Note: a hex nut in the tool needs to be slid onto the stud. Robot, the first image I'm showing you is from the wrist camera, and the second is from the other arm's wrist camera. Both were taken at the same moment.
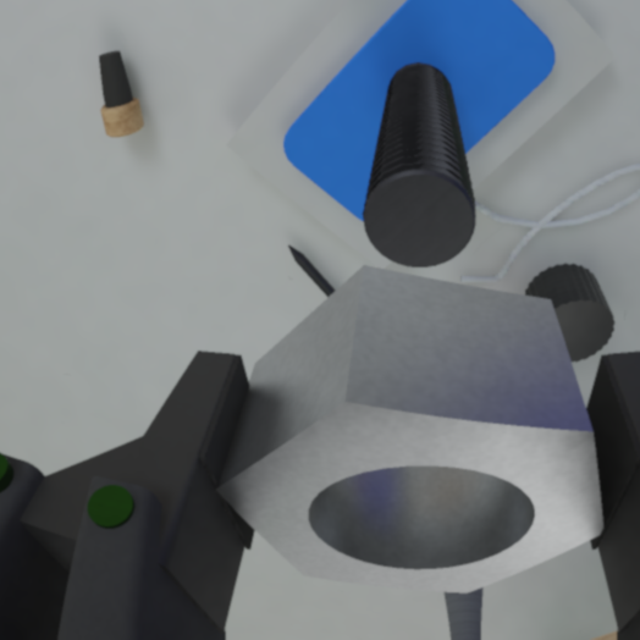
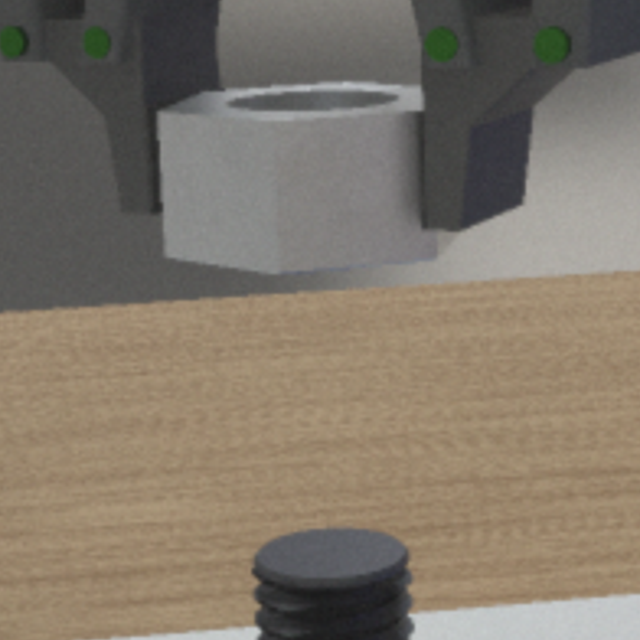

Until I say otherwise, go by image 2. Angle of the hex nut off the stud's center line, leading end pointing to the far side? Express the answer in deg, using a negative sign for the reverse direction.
0

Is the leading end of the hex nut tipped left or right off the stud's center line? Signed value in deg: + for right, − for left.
0

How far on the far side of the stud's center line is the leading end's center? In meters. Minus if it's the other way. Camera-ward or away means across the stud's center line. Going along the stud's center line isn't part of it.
0.0000

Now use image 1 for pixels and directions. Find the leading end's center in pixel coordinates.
[420, 394]

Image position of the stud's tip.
[419, 222]

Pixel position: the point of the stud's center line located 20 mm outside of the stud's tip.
[419, 280]

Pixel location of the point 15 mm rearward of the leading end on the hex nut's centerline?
[421, 486]

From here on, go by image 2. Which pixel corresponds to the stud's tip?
[331, 552]

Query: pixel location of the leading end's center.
[318, 243]

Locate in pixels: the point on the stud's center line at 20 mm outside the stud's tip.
[325, 420]

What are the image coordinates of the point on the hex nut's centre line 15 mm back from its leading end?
[314, 138]

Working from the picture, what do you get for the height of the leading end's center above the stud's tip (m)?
0.0462

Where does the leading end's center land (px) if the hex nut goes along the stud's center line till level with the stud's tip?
[331, 552]

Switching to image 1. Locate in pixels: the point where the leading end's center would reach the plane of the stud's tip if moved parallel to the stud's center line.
[419, 222]

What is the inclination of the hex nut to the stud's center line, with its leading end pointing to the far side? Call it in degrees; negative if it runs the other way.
0
